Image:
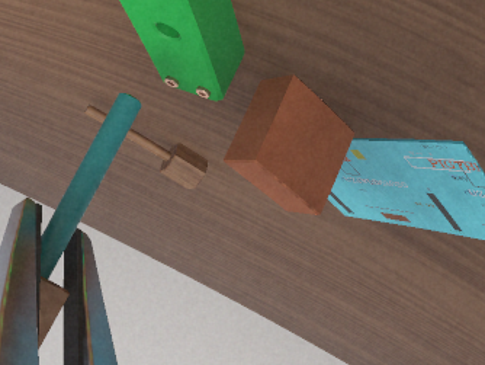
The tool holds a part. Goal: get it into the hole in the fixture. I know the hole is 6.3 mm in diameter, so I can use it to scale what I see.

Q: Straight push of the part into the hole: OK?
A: Yes. It's lined up and straight, so push it straight in.

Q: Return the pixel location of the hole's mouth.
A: (166, 32)

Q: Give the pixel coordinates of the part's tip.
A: (130, 99)

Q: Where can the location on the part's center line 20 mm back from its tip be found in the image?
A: (90, 174)

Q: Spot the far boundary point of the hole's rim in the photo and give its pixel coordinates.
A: (164, 36)

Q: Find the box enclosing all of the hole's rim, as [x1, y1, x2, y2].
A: [154, 23, 178, 40]

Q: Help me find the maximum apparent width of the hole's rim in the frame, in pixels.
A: 27 px

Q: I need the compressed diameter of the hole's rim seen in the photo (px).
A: 11 px

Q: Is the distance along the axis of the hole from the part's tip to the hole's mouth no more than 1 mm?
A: No

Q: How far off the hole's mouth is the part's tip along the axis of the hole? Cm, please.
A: 1.9 cm

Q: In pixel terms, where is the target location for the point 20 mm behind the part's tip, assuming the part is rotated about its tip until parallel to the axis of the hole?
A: (90, 174)

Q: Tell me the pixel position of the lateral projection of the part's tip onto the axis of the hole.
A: (131, 99)

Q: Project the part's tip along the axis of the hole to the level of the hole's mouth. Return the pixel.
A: (166, 32)
